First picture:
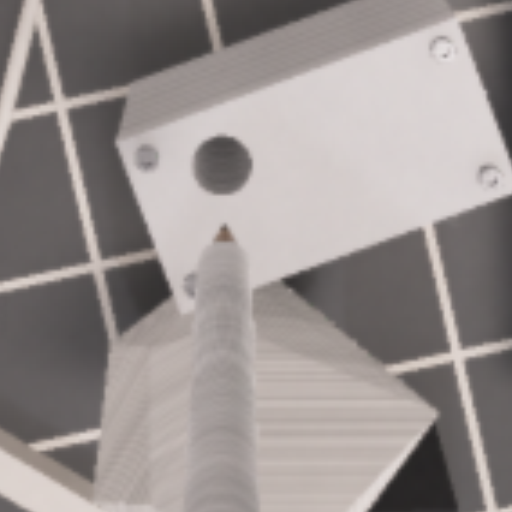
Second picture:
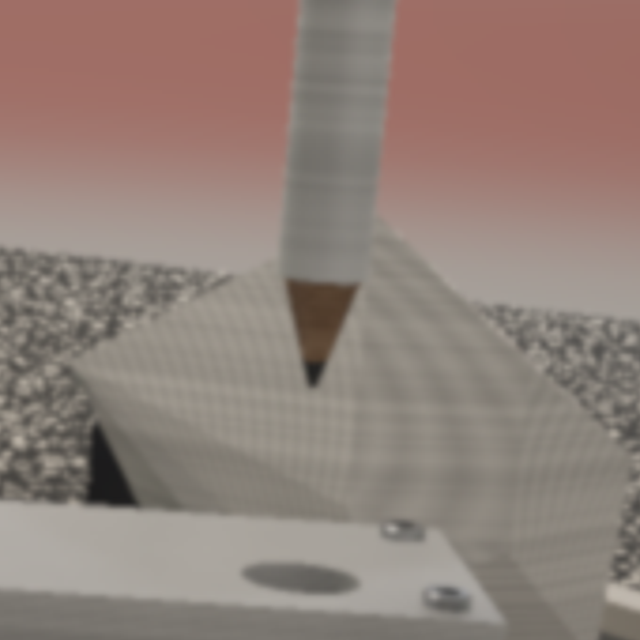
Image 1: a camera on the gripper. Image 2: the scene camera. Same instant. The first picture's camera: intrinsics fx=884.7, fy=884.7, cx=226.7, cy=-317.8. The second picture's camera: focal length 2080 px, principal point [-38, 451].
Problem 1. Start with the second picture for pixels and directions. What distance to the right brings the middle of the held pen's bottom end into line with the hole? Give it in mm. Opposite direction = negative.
+0.7

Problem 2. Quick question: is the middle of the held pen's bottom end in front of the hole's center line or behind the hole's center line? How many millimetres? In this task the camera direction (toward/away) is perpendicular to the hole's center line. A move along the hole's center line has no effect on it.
Behind, 0.1 mm
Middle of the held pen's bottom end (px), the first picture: [224, 226]
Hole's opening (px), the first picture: [222, 165]
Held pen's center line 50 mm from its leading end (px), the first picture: [222, 440]
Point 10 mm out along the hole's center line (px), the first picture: [221, 191]
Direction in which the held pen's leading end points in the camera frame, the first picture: [0.00, -0.01, 1.00]
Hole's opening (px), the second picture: [300, 578]
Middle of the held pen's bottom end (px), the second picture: [312, 387]
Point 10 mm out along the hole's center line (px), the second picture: [308, 493]
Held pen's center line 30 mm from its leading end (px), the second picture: [337, 117]
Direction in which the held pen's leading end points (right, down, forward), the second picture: [-0.05, 0.98, 0.21]
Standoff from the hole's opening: 22.1 mm
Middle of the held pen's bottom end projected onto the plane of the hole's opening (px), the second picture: [294, 577]
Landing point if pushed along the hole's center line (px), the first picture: [225, 165]

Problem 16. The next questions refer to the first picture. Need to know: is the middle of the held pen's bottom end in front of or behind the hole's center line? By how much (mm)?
In front, 0.1 mm
